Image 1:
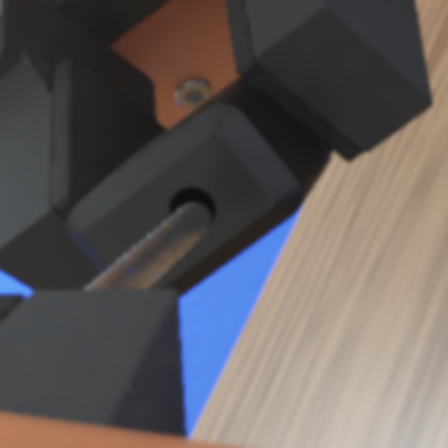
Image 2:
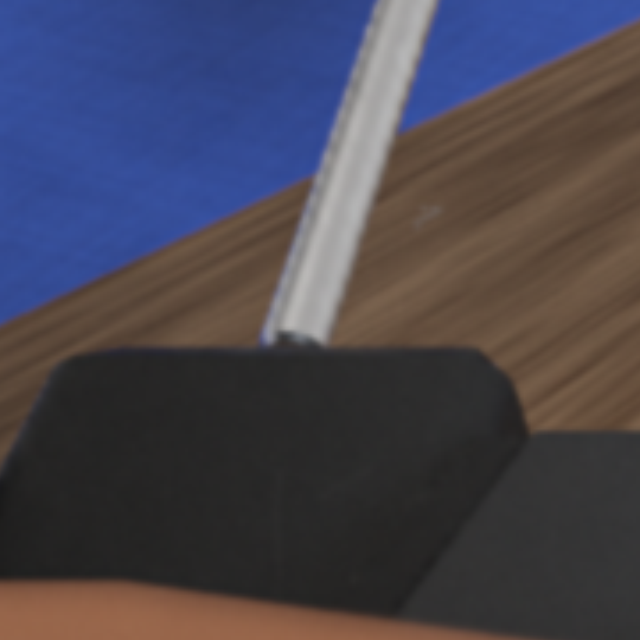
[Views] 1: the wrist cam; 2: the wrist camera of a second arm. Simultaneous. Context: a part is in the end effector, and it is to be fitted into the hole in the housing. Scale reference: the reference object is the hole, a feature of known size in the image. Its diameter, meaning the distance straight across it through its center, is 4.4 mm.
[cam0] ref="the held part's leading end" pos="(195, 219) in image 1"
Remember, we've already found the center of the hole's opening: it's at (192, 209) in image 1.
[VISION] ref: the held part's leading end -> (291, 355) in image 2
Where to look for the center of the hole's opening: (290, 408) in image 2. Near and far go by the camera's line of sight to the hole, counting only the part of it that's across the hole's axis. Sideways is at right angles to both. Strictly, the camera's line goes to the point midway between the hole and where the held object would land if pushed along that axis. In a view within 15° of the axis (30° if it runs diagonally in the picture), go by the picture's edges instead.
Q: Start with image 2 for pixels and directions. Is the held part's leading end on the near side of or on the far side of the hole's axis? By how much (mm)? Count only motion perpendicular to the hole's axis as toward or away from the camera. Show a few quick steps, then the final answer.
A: Image 2: leading end at (291, 355), hole at (290, 408)
Image 1: leading end at (195, 219), hole at (192, 209)
Let g be the gap along the axis, d the offset away from image 2's camera, and s the offset to the right in image 2
s ≈ -0.9 mm
In image 2 it looks 2.3 mm out along the axis: 0.83 g - 0.56 d = 2.3
In image 1 it looks 0.7 mm across the axis (right is positive): 0.96 d + 0.27 s = 0.7
Solving: g = 3.4 mm, d = 1.0 mm
Answer: 1.0 mm to the far side

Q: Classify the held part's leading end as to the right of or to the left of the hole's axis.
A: left

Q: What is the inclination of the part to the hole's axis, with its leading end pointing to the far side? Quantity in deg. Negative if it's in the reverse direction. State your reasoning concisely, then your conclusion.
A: Leading end at (291, 355)
20 mm back along its center line: (391, 52)
If it were straight, that would be at (410, 69)
The difference has a component of 10.9 px to the near side
At about 12.67 px/mm, that's 10.9 / 12.67 = 0.9 mm
Its back end leans asin(0.9 / 20) = 3° that way, so its leading end points to the far side
Answer: +3

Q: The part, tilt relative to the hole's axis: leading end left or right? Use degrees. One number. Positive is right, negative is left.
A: +4
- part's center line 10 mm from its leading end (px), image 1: (158, 252)
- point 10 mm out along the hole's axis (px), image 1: (157, 249)
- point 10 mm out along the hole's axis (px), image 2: (356, 245)
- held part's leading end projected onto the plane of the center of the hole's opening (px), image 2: (266, 414)
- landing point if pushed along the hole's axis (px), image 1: (206, 206)
